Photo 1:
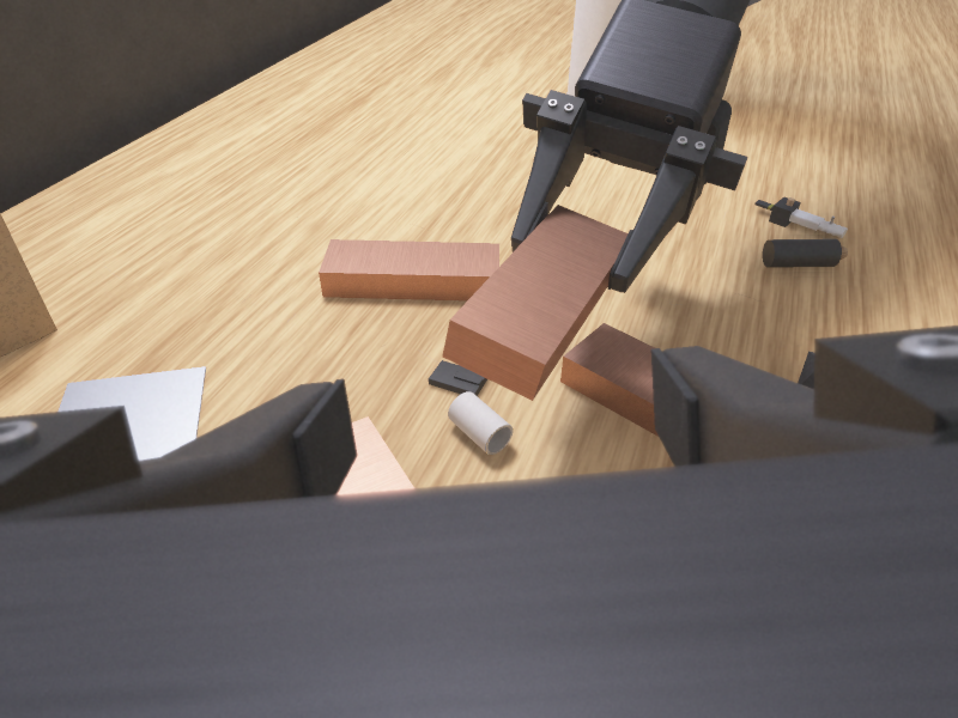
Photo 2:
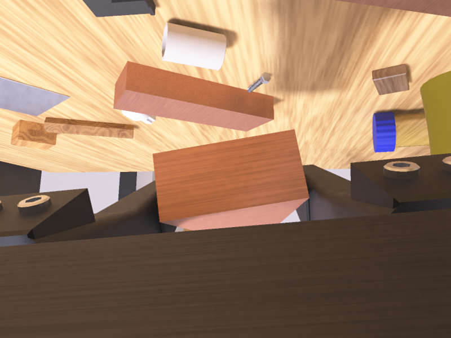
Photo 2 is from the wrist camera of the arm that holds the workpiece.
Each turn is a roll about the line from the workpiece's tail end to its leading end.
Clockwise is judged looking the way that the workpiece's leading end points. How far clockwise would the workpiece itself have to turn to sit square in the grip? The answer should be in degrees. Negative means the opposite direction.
+4.3
